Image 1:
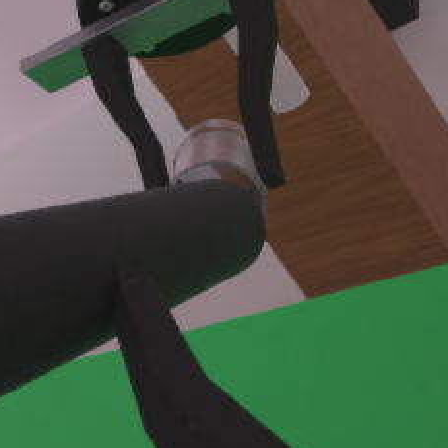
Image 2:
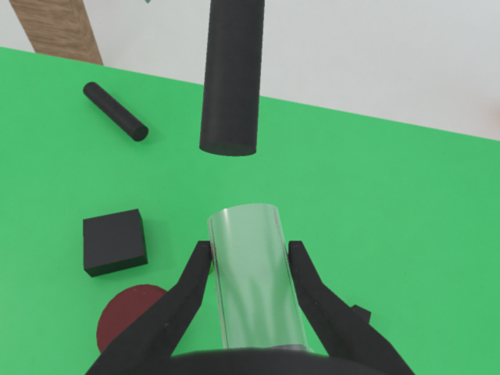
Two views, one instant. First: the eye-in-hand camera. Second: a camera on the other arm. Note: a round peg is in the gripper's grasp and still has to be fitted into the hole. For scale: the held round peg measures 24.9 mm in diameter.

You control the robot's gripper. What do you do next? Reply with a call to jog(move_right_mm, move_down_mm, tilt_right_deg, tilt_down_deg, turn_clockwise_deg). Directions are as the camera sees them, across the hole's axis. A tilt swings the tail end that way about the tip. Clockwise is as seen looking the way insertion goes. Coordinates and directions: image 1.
jog(-0.2, 3.0, 19, 7, 0)
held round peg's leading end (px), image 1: [215, 227]
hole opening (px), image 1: [215, 208]
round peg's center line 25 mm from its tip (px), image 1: [177, 240]
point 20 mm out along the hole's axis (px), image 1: [214, 228]
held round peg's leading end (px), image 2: [227, 150]
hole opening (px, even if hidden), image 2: [242, 216]
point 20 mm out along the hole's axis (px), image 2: [235, 172]
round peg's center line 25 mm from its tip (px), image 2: [231, 94]
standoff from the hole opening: 30 mm
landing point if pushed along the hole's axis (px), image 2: [238, 214]
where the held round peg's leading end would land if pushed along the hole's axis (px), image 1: [216, 198]
